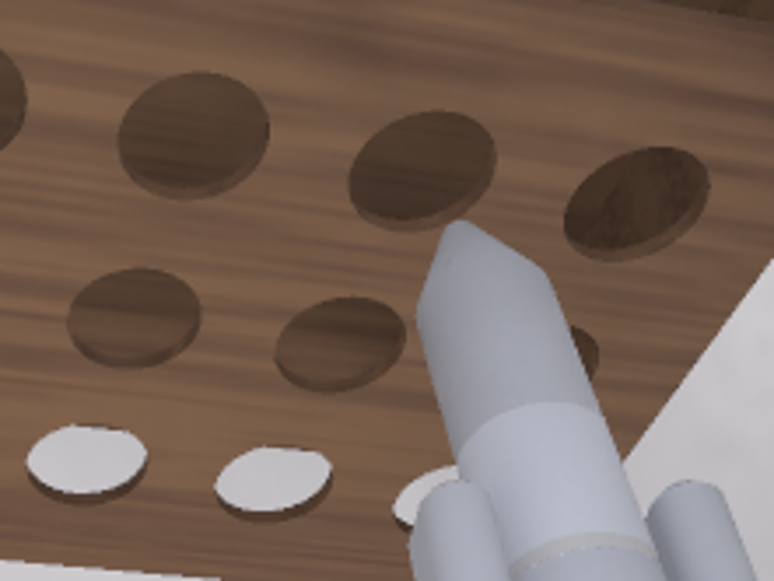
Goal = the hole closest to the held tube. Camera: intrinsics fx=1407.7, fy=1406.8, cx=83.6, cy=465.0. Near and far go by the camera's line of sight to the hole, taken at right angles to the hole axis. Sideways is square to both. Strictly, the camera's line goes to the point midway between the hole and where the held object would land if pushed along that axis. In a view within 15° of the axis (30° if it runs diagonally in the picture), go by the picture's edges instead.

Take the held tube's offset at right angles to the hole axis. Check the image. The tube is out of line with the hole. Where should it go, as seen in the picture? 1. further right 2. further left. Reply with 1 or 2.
2
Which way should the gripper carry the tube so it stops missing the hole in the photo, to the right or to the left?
It should carry it to the left.
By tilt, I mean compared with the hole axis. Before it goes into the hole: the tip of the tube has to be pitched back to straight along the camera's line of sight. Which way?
Toward the lens
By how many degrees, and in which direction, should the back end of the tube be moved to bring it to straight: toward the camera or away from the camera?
1.8°, away from the camera
